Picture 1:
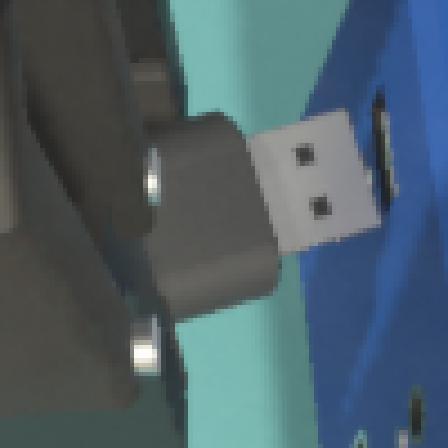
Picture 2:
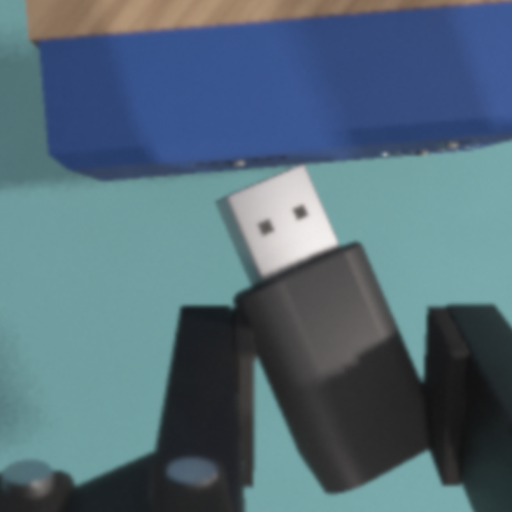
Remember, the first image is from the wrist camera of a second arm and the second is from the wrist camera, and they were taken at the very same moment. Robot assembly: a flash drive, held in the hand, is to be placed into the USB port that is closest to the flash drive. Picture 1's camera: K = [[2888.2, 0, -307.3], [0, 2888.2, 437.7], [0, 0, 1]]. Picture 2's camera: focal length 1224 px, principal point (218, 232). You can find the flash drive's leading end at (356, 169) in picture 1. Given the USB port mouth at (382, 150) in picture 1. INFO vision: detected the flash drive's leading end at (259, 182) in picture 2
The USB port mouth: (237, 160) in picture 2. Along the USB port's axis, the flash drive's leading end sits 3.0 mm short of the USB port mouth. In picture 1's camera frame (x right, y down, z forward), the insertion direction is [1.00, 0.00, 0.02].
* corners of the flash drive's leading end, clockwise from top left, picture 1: (329, 115), (347, 106), (383, 224), (365, 230)
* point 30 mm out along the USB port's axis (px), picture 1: (80, 150)
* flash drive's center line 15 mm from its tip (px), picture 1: (217, 210)
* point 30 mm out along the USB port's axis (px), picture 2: (257, 390)
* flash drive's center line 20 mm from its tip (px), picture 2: (320, 324)
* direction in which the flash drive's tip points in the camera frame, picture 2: [-0.40, -0.92, 0.00]
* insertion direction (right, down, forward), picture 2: [-0.08, -1.00, -0.02]
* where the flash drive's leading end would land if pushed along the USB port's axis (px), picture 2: (257, 159)
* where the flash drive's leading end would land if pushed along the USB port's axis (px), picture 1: (386, 169)
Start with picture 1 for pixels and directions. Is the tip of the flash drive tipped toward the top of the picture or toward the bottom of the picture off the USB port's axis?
up
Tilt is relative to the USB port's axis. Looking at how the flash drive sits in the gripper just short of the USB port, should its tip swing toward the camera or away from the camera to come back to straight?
Its tip should swing 11° toward the camera.
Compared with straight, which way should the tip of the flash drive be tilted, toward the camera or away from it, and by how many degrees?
Toward the camera, 11°
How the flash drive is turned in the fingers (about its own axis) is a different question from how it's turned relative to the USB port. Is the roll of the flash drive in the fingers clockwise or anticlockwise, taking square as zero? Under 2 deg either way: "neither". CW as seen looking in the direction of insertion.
clockwise
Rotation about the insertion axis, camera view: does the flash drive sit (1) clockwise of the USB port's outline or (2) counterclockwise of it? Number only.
1
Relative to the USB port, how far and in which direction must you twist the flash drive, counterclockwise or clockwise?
Twist it 21° counterclockwise.
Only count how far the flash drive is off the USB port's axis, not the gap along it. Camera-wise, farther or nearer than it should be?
Nearer
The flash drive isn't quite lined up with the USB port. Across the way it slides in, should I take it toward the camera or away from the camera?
away
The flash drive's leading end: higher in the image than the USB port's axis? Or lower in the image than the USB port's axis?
lower
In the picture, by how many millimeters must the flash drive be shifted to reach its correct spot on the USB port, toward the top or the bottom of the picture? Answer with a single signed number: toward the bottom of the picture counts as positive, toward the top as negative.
-1.9 mm
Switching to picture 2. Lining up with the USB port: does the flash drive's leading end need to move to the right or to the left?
left
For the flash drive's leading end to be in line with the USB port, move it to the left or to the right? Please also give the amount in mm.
2.5 mm left
